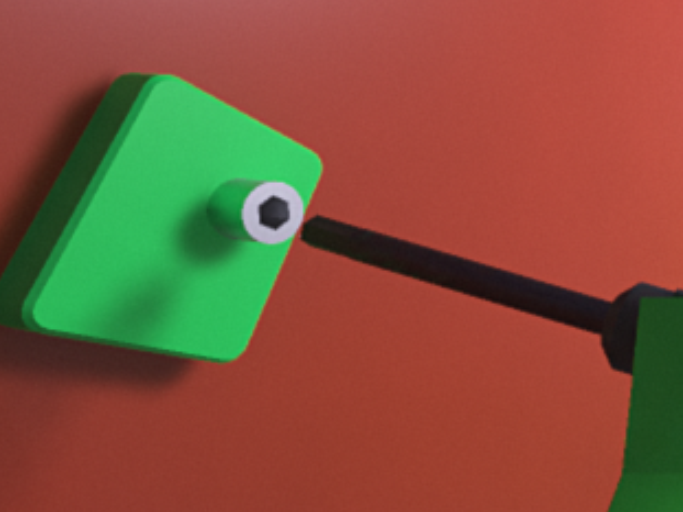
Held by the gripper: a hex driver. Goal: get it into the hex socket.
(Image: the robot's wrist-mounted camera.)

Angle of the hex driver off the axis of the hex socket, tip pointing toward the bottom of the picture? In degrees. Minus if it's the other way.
-9

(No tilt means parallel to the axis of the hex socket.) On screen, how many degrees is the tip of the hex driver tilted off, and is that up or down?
9°, up

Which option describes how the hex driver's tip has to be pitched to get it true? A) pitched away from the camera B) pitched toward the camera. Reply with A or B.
A

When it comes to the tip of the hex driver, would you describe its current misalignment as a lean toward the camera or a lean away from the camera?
Toward

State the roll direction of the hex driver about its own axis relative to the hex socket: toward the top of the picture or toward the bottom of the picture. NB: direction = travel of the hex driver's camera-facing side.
Up

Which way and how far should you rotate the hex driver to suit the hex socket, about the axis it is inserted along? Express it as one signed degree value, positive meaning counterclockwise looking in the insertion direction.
+7°

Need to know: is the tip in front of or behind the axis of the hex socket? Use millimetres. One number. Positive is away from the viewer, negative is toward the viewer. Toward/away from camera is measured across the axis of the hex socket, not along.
-0.6

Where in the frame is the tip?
[311, 230]

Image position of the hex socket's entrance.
[274, 212]

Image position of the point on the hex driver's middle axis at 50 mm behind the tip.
[556, 303]

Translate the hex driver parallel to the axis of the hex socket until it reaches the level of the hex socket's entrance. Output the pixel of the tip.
[269, 224]
